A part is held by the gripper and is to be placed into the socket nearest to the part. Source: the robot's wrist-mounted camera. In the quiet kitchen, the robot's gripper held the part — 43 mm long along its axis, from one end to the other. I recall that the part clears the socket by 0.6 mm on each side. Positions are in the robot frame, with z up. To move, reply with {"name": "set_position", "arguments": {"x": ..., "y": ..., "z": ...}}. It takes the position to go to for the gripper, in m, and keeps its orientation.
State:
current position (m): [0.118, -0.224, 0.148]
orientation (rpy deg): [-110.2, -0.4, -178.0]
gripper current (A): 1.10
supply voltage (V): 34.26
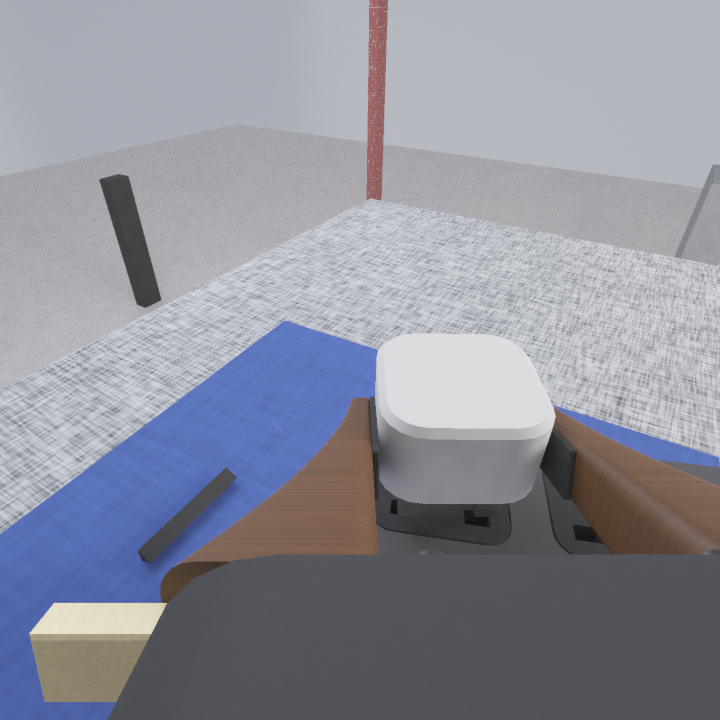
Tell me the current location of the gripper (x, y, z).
[0.118, -0.224, 0.148]
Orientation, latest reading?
[-110.2, -0.4, -178.0]
